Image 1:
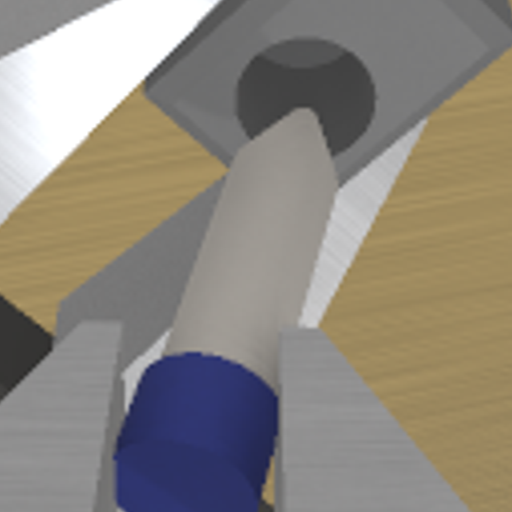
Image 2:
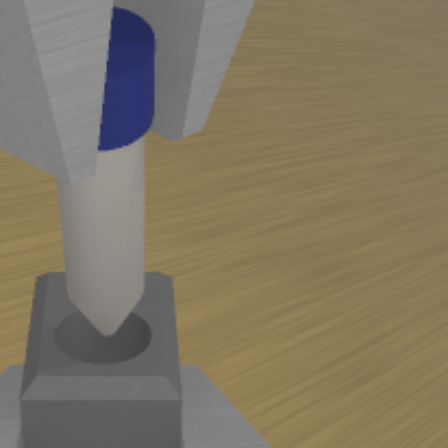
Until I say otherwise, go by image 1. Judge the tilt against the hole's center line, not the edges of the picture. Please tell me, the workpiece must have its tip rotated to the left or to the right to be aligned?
To the left.
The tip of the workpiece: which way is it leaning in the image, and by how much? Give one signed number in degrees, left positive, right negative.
-13°
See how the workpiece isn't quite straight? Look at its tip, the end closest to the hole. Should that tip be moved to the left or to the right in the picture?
Left
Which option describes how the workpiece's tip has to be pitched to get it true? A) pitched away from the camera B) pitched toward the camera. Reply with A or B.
A
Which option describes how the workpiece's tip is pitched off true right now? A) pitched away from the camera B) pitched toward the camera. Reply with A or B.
B
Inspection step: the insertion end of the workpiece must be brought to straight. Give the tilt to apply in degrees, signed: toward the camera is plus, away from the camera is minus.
-11°
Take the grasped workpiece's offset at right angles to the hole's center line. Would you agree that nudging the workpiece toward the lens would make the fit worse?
No
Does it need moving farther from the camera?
No.
